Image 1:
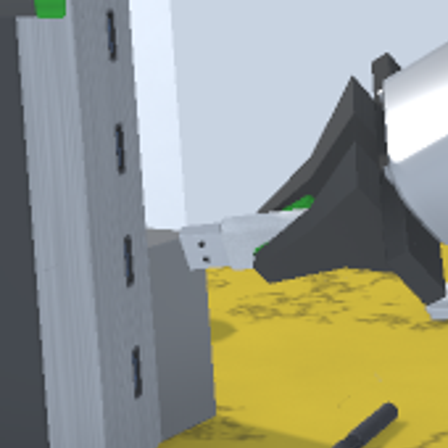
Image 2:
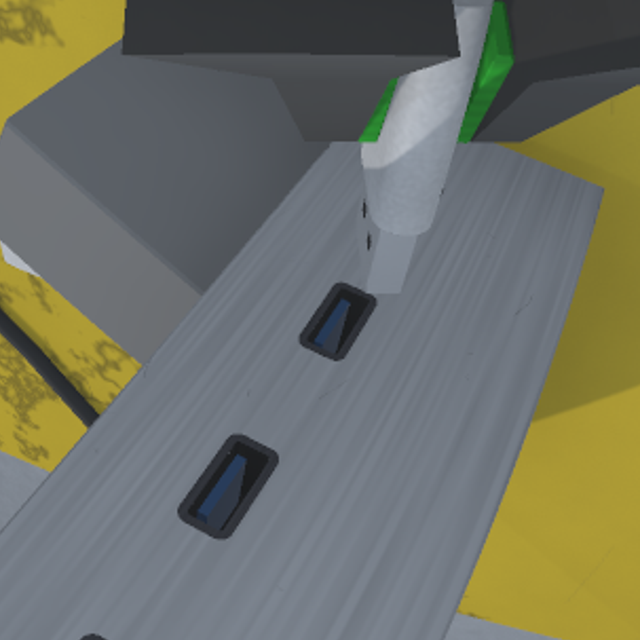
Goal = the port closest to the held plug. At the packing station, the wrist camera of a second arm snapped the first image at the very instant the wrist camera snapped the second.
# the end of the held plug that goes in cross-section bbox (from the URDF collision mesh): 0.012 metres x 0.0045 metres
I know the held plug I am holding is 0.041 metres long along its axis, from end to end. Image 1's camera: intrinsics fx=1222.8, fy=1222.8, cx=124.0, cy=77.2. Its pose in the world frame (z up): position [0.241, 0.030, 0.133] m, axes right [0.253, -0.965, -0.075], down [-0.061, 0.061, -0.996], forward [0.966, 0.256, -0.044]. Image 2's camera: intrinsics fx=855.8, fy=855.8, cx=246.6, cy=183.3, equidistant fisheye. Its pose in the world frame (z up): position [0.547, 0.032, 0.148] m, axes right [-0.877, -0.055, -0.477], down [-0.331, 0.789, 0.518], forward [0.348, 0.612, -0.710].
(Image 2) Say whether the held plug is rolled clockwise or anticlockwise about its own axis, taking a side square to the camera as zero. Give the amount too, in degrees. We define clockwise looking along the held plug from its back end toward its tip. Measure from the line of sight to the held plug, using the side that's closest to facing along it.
Anticlockwise, 17°
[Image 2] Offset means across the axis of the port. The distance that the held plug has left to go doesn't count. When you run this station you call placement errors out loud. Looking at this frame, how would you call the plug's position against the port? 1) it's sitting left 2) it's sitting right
2
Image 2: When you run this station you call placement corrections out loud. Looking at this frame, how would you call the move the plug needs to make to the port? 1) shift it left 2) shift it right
1
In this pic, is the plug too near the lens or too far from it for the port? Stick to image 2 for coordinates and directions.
Too near
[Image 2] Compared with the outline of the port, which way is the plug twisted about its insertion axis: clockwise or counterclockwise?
It's twisted counterclockwise.
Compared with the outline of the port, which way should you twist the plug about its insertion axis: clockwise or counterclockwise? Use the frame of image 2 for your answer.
Twist it clockwise.
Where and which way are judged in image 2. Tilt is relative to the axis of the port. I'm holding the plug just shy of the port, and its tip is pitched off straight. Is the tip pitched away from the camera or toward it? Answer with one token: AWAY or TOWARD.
AWAY
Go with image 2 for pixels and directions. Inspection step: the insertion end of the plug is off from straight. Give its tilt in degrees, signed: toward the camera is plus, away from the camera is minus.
-5°
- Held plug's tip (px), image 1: [185, 248]
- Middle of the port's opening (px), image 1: [128, 261]
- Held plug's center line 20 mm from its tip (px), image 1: [256, 241]
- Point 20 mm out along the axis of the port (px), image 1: [197, 260]
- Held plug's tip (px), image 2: [377, 257]
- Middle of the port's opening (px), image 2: [339, 320]
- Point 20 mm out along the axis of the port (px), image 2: [366, 215]
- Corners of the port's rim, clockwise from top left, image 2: [341, 287], [370, 300], [336, 355], [305, 340]
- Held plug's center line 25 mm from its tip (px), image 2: [416, 98]
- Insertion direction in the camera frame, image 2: [-0.10, 0.77, 0.63]
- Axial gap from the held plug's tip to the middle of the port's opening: 18 mm
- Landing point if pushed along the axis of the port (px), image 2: [350, 348]
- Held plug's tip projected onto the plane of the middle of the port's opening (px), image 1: [123, 249]
